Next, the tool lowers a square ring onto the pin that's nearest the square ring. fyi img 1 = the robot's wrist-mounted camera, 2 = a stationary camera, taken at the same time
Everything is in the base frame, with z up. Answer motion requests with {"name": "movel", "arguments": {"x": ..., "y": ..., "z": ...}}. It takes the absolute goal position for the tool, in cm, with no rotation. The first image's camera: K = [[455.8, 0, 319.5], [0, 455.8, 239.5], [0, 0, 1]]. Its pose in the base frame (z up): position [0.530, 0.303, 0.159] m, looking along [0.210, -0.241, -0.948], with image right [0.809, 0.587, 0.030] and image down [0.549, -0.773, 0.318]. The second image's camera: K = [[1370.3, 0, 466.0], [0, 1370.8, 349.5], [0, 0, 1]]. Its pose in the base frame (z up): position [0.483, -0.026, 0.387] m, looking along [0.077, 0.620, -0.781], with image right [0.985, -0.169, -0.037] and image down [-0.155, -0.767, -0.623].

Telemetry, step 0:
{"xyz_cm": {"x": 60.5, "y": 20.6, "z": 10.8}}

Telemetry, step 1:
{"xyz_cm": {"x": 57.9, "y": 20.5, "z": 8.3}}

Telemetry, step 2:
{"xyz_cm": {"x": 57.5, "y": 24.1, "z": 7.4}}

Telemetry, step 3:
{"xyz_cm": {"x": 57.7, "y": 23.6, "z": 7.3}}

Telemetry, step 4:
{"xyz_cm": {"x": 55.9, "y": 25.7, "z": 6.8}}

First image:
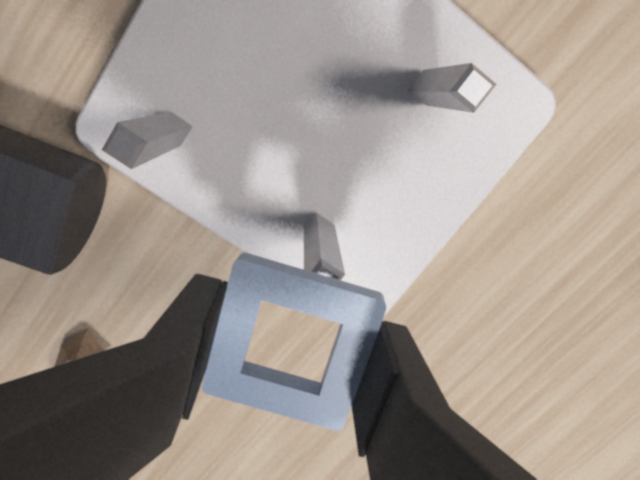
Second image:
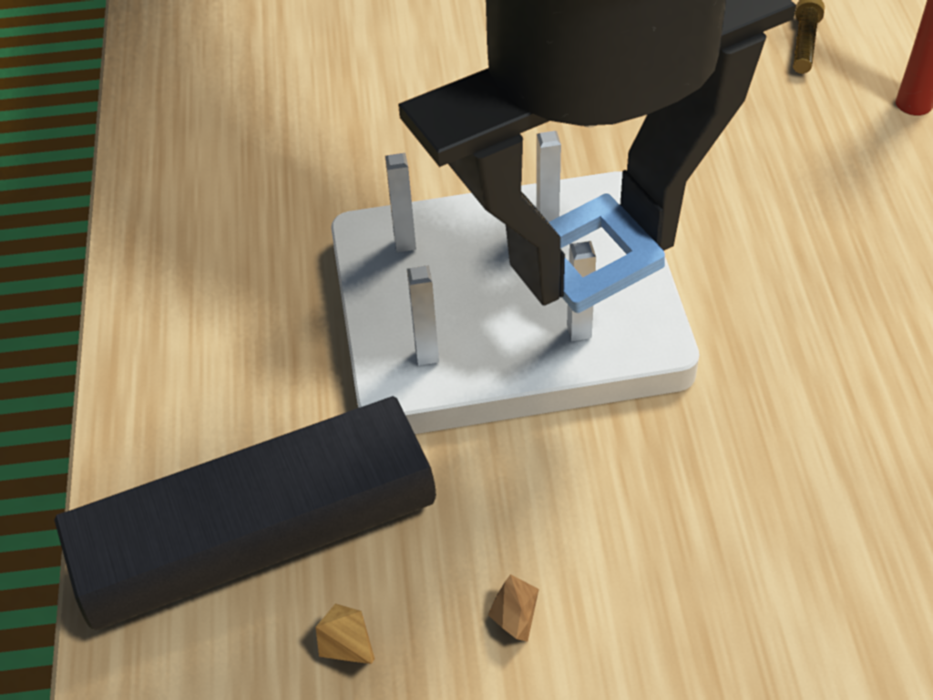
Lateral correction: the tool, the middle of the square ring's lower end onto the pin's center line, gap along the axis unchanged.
{"name": "movel", "arguments": {"x": 55.9, "y": 27.0, "z": 6.8}}

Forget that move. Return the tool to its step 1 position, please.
{"name": "movel", "arguments": {"x": 57.9, "y": 20.5, "z": 8.3}}
